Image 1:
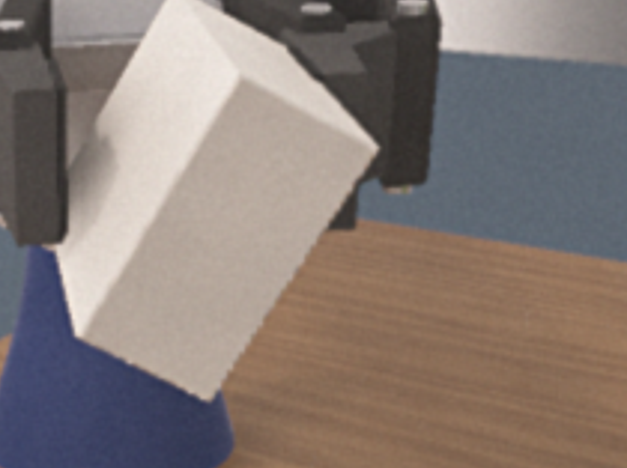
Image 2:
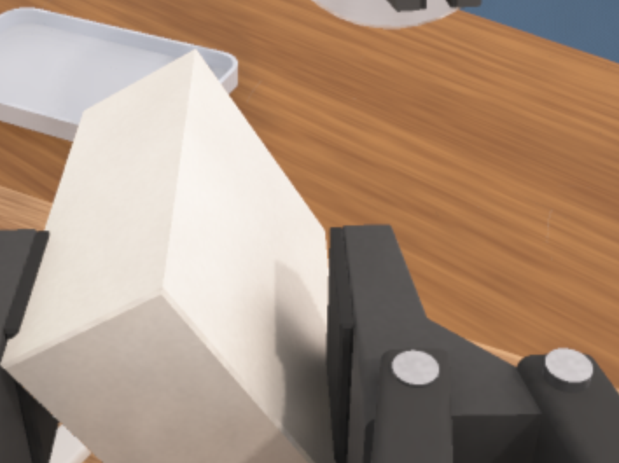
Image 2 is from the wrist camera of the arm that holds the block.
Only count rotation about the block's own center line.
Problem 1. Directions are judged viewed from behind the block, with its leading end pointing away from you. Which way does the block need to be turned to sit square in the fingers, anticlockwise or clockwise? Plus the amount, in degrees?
clockwise, 30°
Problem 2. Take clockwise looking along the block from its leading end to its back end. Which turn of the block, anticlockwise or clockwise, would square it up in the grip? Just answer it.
anticlockwise
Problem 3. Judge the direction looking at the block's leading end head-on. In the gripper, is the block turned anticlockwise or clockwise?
clockwise
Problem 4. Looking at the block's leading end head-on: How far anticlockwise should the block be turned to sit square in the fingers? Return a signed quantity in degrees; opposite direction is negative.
30
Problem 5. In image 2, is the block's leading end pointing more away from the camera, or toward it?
away
